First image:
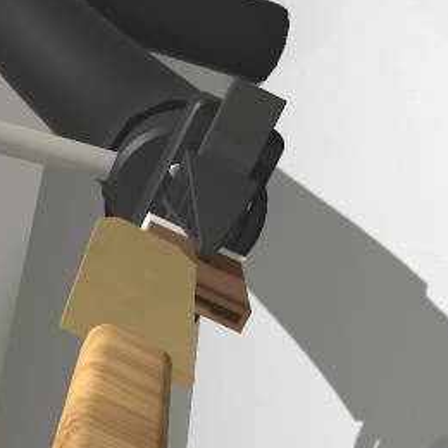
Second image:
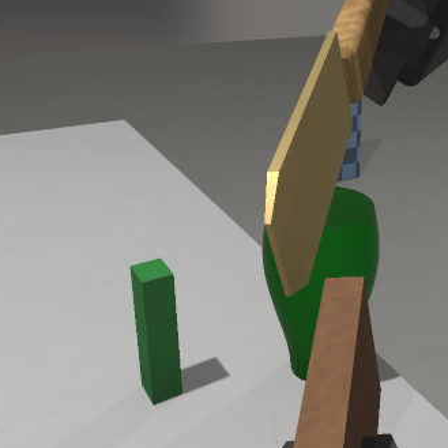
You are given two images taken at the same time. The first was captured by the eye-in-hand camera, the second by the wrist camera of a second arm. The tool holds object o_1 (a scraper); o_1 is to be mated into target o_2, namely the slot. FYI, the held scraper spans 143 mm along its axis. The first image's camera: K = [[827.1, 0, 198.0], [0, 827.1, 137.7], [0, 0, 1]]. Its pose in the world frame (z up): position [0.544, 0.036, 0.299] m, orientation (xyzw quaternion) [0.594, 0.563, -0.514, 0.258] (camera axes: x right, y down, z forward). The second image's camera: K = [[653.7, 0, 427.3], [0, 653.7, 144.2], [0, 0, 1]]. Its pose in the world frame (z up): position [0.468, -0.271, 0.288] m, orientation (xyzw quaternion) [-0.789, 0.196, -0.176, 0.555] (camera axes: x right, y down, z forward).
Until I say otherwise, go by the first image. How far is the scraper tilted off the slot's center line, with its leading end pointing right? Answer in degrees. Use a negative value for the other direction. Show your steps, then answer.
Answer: Leading end at (147, 233)
50 mm back along its center line: (133, 314)
If it were straight, that would be at (138, 304)
The difference has a component of 4.2 px left
At about 4.82 px/mm, that's 4.2 / 4.82 = 0.9 mm
Its rear end leans asin(0.9 / 50) = 1° that way, so its leading end points right
Final answer: 1

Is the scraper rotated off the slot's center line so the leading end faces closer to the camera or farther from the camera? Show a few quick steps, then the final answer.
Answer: If it were straight, the scraper would be seen about 17° from end-on
It's seen about 20° from end-on
Its rear end leans 20 - 17 = 3° farther from the camera, so its leading end points closer to the camera
Final answer: closer

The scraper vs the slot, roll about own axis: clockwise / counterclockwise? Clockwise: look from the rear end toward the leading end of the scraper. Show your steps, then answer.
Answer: Across its leading end, its midline runs from (118, 218) to (176, 248)
Matched to the slot, that would run from (118, 219) to (177, 247)
So it's rolled about 2° clockwise
Final answer: clockwise

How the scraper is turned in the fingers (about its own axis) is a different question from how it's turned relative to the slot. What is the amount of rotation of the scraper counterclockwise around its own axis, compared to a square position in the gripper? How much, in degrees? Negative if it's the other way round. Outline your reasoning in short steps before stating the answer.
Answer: Across its leading end, its midline runs from (118, 218) to (176, 248)
Square in the fingers, that would run from (115, 235) to (180, 231)
So it's rolled about 31° clockwise
Final answer: -31

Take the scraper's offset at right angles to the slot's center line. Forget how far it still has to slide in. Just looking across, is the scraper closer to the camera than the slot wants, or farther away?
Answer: closer

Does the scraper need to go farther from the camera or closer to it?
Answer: Farther from the camera, by 18.4 mm.
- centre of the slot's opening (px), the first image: (193, 298)
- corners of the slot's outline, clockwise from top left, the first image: (148, 272), (242, 315), (237, 324), (143, 281)
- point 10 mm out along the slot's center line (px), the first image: (193, 312)
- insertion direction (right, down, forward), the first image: [-0.02, -0.18, 0.98]
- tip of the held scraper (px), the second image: (278, 261)
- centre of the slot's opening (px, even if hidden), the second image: (355, 337)
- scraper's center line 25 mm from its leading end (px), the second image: (307, 176)
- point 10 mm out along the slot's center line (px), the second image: (360, 298)
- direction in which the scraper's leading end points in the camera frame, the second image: [-0.06, 0.56, -0.83]
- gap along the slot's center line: 1.3 mm
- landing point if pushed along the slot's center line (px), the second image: (276, 266)
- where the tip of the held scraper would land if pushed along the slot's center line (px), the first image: (147, 232)

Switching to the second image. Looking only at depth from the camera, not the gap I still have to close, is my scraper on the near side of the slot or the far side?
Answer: It's on the near side.
